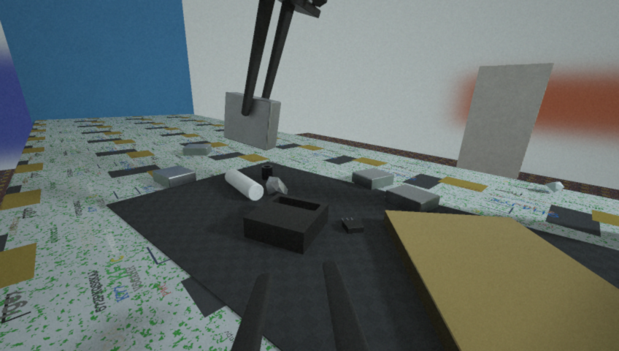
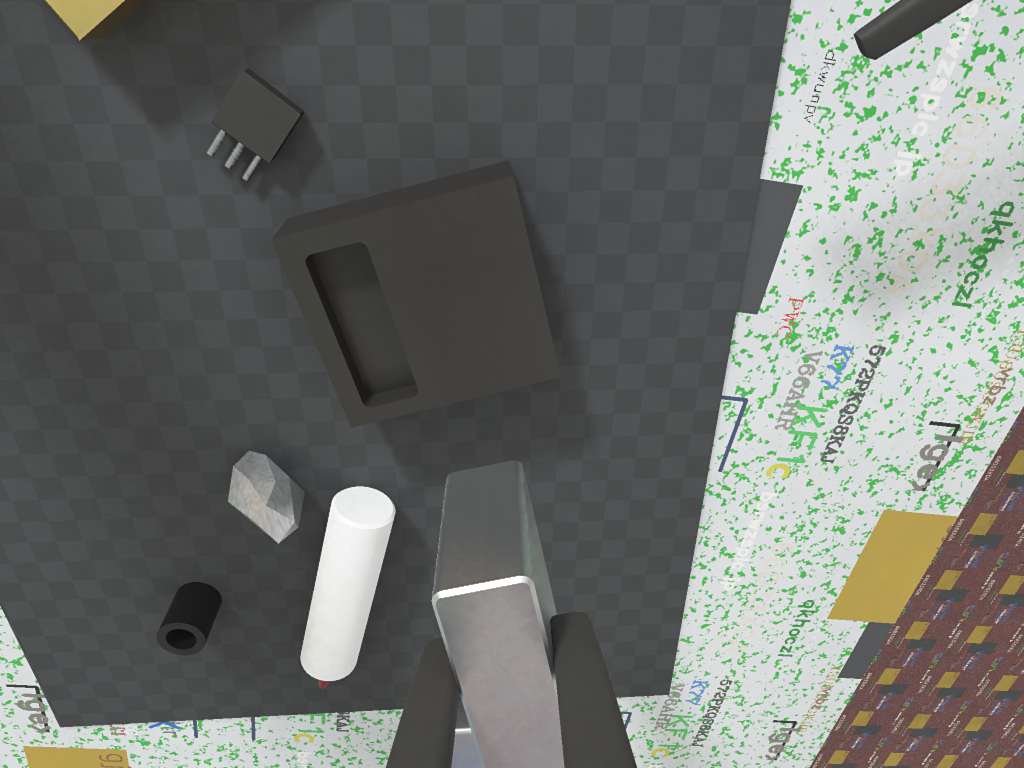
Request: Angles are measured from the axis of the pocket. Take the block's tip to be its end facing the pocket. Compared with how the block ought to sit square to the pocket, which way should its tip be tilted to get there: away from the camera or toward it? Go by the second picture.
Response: Toward it

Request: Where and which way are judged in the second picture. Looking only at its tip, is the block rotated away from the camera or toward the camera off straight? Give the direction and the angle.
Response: Away from the camera, 8°

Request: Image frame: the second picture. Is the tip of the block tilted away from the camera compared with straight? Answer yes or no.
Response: yes

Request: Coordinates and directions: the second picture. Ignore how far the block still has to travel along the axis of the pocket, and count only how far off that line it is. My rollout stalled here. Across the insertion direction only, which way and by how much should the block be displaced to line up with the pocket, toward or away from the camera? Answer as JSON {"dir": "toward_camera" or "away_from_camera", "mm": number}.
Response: {"dir": "toward_camera", "mm": 21.9}

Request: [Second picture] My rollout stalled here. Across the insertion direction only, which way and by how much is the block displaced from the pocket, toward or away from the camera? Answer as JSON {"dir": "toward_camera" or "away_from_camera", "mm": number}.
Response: {"dir": "away_from_camera", "mm": 21.9}

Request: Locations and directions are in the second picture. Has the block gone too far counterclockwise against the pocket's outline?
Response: No

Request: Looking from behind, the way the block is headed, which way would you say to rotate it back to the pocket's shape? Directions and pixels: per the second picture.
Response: Counterclockwise.

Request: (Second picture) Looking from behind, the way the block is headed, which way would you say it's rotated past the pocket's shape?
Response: Clockwise.

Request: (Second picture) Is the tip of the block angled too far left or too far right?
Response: Too far right

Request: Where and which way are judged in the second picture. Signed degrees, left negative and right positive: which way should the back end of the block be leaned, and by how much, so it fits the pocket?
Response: +3°

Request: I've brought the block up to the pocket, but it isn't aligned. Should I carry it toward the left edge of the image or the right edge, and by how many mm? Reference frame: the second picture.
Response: The left edge, 37.9 mm

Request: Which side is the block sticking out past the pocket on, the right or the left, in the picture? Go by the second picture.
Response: right
